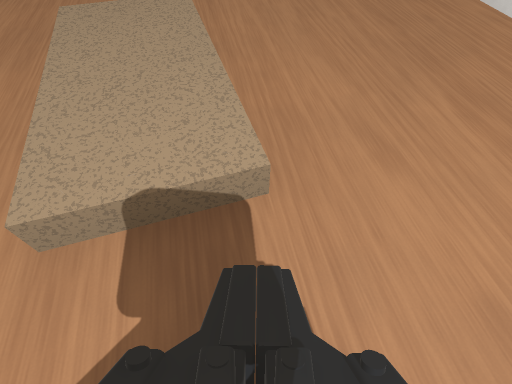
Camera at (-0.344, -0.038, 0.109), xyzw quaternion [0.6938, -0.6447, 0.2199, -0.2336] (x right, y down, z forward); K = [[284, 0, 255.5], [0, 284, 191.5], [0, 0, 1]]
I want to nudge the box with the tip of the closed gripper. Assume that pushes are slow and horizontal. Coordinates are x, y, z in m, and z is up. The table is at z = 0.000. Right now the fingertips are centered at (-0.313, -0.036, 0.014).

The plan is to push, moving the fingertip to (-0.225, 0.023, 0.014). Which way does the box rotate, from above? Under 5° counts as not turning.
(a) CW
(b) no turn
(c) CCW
b

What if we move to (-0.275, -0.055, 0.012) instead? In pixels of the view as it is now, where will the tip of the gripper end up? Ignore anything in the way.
(307, 205)

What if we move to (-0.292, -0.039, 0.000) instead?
(267, 252)
